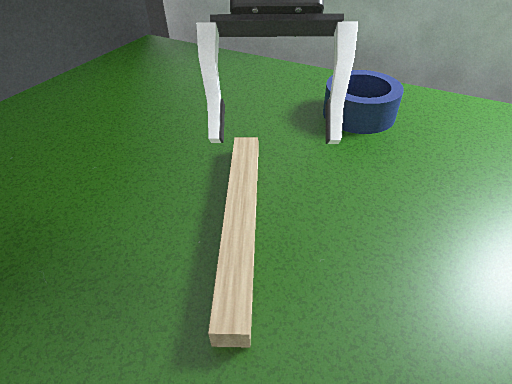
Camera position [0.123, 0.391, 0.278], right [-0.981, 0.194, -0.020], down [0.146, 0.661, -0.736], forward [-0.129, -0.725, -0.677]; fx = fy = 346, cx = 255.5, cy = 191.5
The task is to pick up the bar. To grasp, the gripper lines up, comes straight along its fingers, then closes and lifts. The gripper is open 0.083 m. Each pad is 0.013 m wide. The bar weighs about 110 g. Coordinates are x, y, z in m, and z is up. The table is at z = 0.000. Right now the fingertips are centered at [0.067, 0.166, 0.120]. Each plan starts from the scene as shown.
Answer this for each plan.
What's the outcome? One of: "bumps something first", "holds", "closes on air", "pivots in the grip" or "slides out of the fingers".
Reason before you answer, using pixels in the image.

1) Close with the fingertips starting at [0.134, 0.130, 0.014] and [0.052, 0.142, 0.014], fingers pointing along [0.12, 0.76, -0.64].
Open fingertips: [203, 214] and [281, 210]
Their height above the table: 0.014 m
Way in: clear.
The fingers overlap it by 0.022 m from their tips.
Width at the pads: 0.032 m
Once gripped, the pads press on it about 5° from head-on.
Weight: about 110 g
Center of mass: [240, 216]
The pads can hold that.
Answer: holds

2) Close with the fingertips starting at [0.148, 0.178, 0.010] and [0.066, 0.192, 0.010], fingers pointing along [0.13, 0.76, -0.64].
Open fingertips: [193, 254] and [279, 251]
Their height above the table: 0.010 m
Way in: clear.
The fingers overlap it by 0.027 m from their tips.
Width at the pads: 0.032 m
Once gripped, the pads press on it head-on.
Weight: about 110 g
Center of mass: [240, 216]
The pads can hold that.
Answer: holds

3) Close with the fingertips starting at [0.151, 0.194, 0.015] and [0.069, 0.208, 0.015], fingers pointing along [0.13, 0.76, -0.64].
Open fingertips: [191, 266] and [281, 262]
Their height above the table: 0.015 m
Way in: clear.
The fingers overlap it by 0.020 m from their tips.
Width at the pads: 0.032 m
Once gripped, the pads press on it head-on.
Weight: about 110 g
Center of mass: [240, 216]
The pads can hold that.
Answer: holds

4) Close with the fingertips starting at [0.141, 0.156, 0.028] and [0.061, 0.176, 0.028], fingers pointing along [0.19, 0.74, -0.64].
Open fingertips: [196, 224] and [282, 226]
Their height above the table: 0.028 m
Way in: clear.
Between the pads: nothing. They close 0.001 m to the side of it.
Answer: closes on air

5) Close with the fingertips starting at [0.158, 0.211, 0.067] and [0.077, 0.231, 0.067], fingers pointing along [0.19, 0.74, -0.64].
Open fingertips: [173, 245] and [280, 247]
Their height above the table: 0.067 m
Way in: clear.
Between the pads: nothing. They close 0.052 m to the side of it.
Answer: closes on air

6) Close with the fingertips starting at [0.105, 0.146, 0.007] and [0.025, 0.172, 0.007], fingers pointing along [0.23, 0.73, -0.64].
Open fingertips: [233, 225] and [313, 231]
Their height above the table: 0.007 m
Way in: a finger hits the bar at [227, 196].
Answer: bumps something first
